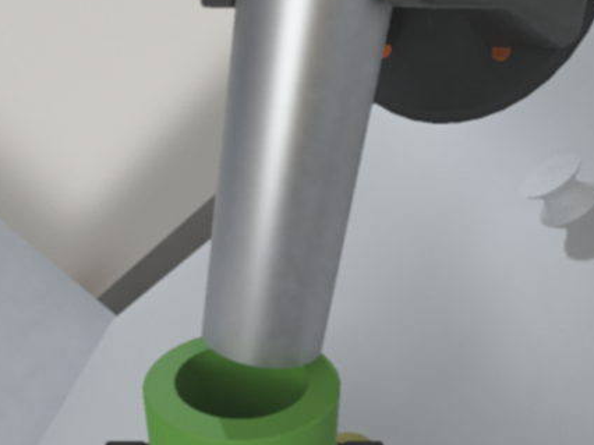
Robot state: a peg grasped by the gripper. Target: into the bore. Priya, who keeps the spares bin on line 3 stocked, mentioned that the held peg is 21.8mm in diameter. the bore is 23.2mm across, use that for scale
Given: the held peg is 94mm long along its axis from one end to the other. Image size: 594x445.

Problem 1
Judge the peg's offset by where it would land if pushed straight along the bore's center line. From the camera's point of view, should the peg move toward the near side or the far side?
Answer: Toward the near side.
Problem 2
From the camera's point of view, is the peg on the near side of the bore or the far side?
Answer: The far side.
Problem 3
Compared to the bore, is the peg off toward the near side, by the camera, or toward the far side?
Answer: Toward the far side, 6.7 mm.
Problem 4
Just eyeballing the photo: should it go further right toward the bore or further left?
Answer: It should go further left.
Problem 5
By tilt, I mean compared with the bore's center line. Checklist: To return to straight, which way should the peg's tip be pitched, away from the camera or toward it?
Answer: The tip should be pitched 3° away from the camera.
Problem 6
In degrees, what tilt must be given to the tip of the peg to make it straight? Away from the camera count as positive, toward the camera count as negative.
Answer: +3°
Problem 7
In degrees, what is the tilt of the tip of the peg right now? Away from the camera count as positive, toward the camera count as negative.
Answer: -3°
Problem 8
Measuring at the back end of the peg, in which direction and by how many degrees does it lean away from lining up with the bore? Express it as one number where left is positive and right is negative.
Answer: -8°
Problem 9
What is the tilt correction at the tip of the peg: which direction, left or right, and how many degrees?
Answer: Right, 8°
